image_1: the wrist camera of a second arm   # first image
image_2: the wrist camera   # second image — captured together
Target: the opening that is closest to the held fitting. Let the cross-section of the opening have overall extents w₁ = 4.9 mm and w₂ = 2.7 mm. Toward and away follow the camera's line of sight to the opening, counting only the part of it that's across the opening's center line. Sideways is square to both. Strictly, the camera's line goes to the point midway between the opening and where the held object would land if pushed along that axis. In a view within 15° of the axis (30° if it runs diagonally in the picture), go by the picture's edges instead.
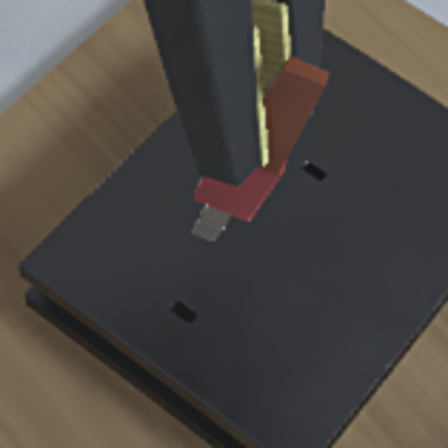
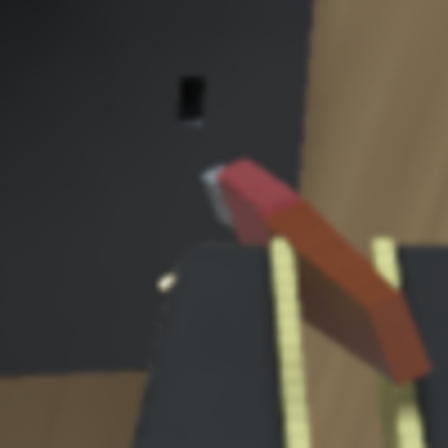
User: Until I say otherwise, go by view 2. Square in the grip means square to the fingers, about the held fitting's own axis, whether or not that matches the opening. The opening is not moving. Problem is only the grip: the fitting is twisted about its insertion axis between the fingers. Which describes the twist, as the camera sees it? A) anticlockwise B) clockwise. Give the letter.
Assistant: A

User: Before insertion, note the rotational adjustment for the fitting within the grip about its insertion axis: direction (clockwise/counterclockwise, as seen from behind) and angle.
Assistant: Clockwise, 22.0°

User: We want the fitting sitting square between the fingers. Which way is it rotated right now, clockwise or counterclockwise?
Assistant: Right now it's rotated counterclockwise, by 22.0°.

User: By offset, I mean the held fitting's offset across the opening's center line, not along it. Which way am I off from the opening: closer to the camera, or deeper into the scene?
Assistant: Closer to the camera.

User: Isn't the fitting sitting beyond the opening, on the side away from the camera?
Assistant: No

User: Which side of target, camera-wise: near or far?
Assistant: Near.

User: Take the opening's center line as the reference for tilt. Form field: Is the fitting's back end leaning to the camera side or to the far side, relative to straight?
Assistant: The back end leans 11.5° to the camera side.

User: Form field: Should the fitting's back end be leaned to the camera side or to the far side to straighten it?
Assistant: The back end should be leaned 11.5° to the far side.

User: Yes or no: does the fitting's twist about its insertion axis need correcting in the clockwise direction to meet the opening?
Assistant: Yes

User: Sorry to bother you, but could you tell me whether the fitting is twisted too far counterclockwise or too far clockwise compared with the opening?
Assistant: Counterclockwise

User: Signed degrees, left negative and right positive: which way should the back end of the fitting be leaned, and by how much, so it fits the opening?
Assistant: -5.9°

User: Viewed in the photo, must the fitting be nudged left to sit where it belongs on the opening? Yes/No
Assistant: No

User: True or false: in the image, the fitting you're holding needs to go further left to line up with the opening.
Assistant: False
